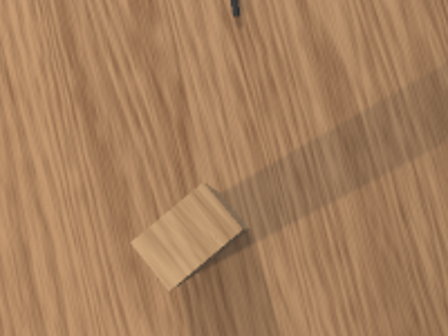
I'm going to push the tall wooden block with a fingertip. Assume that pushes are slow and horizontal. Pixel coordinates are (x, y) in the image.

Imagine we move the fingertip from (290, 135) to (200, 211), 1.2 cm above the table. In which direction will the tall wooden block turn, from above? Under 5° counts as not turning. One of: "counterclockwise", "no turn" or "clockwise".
counterclockwise
